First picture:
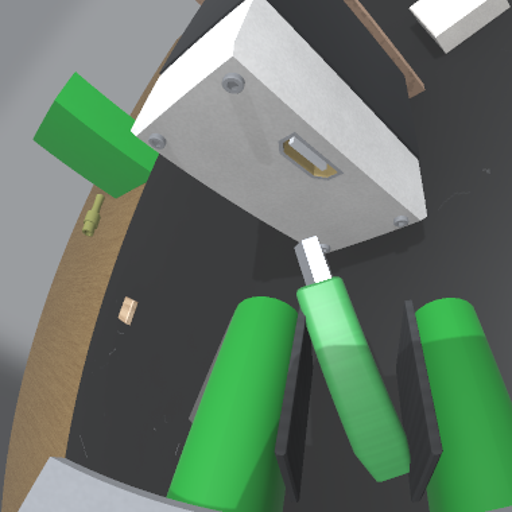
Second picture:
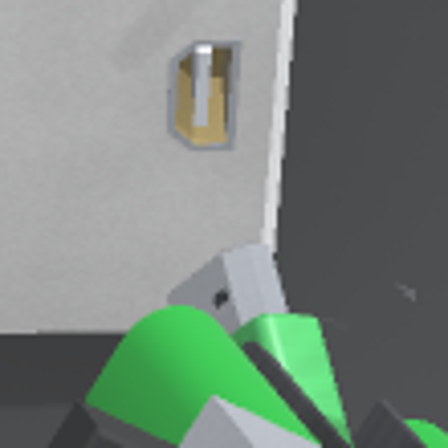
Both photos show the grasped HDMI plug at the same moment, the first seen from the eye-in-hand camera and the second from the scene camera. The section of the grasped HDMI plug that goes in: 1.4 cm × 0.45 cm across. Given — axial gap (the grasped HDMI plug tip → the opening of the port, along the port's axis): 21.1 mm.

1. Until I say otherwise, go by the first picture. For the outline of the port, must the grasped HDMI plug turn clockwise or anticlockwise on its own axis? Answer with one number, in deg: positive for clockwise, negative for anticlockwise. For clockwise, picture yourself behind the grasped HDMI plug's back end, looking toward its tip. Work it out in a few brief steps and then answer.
Across its tip, its midline runs from [299, 255] to [321, 247]
Matched to the port, that would run from [301, 256] to [319, 246]
So it's rolled about 30° clockwise
So: -30
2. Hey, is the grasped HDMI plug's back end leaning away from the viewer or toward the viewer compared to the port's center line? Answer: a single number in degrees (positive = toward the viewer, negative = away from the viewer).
-3
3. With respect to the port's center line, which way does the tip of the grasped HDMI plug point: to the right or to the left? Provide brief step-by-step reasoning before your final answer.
Tip at [310, 251]
30 mm back along its center line: [366, 403]
If it were straight, that would be at [304, 412]
The difference has a component of 63.6 px to the right
At about 6.31 px/mm, that's 63.6 / 6.31 = 10.1 mm
Its back end leans asin(10.1 / 30) = 20° that way, so its tip points to the left
So: Left
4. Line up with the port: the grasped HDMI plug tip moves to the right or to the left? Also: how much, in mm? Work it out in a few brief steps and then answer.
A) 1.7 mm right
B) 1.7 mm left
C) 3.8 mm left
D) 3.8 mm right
Tip at [310, 251], port at [308, 159]
Gap along the axis ≈ 21.1 mm
Pushed straight in, it lands at [315, 165]
Its miss has a component of 7.8 px to the right
Scale that way ≈ 4.56 px/mm
Offset = 7.8 / 4.56 = 1.7 mm
So: B
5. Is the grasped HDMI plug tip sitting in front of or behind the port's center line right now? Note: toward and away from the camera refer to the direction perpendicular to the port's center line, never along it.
Behind
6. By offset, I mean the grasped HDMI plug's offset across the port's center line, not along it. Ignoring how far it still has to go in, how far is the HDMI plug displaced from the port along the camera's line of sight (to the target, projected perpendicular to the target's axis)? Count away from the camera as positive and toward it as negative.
+1.7 mm
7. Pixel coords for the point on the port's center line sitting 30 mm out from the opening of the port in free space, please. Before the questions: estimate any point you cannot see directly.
[298, 292]
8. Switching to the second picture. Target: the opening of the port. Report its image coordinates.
[202, 95]
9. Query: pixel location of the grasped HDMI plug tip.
[210, 273]
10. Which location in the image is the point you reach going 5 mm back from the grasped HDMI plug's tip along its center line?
[223, 319]
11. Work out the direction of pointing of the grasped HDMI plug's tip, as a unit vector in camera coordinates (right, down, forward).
[-0.24, -0.93, 0.27]
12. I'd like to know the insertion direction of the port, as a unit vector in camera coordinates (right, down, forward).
[-0.03, -0.84, 0.54]
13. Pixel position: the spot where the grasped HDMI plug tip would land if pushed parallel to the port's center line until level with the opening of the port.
[202, 111]
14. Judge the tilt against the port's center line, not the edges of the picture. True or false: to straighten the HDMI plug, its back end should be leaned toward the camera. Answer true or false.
true
